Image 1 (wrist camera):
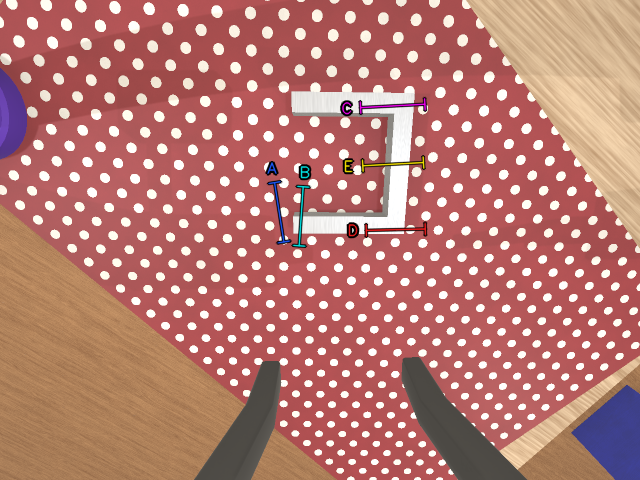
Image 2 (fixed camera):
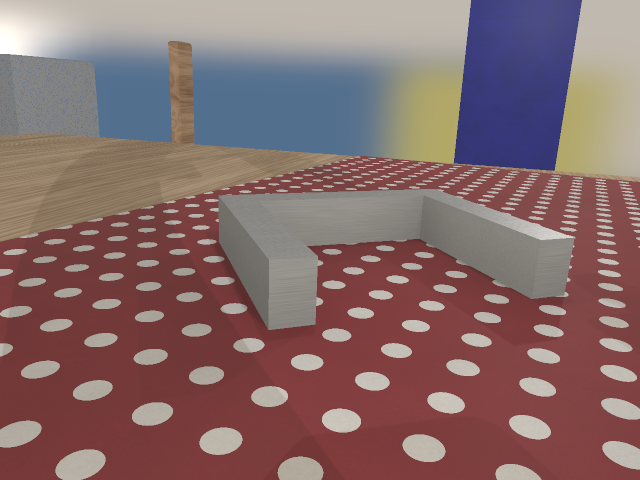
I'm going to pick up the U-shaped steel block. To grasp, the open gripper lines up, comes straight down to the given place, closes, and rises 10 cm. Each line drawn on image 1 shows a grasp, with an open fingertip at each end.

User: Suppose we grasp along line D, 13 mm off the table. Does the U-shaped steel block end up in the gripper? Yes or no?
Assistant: No
